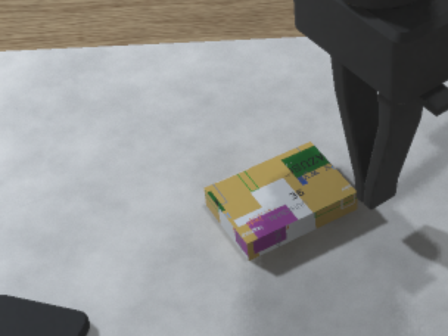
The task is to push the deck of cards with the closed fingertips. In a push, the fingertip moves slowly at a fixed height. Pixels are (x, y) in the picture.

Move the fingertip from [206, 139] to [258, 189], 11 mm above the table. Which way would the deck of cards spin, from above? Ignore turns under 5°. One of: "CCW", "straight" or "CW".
CCW
